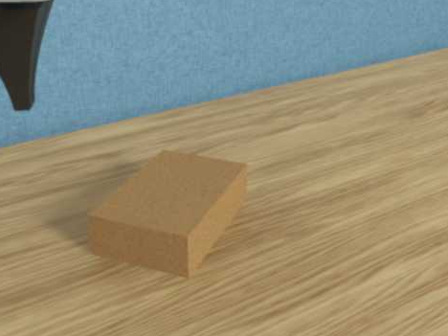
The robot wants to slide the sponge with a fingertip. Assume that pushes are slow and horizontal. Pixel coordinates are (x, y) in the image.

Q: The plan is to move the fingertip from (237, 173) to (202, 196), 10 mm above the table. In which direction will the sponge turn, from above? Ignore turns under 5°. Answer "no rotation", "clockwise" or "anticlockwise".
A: no rotation
